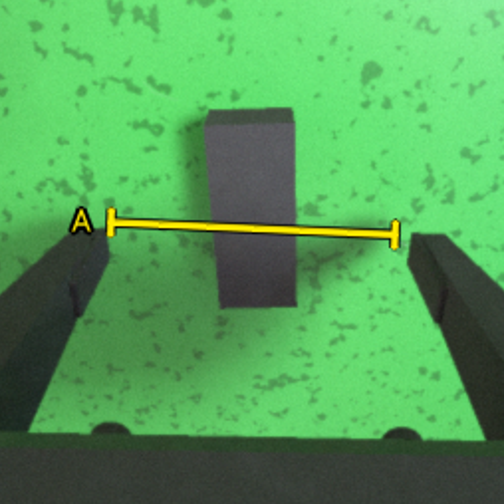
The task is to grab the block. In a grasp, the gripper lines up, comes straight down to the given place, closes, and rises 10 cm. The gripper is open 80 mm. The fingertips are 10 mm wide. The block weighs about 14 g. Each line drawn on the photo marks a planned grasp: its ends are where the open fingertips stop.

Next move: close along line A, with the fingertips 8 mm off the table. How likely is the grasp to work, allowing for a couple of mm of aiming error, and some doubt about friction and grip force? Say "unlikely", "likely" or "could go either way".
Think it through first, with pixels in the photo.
Open fingertips: (111, 222) and (395, 234)
Way in: clear.
The fingers overlap it by 4 mm from their tips.
Width at the pads: 22 mm
Once gripped, the pads press on it head-on.
Weight: about 14 g
Center of mass: (254, 211), 4 mm horizontally from the middle of where it's gripped
The pads can hold that.
Answer: likely
